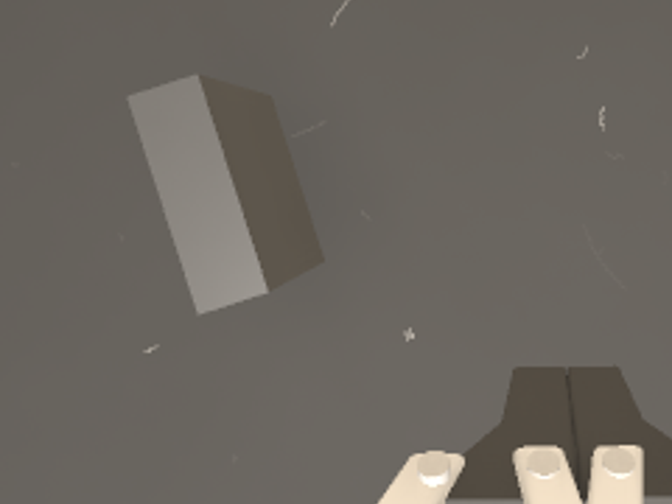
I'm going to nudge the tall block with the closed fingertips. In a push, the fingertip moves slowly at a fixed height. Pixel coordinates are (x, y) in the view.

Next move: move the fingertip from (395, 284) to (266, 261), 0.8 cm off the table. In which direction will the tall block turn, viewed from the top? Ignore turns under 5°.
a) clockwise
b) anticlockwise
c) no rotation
a
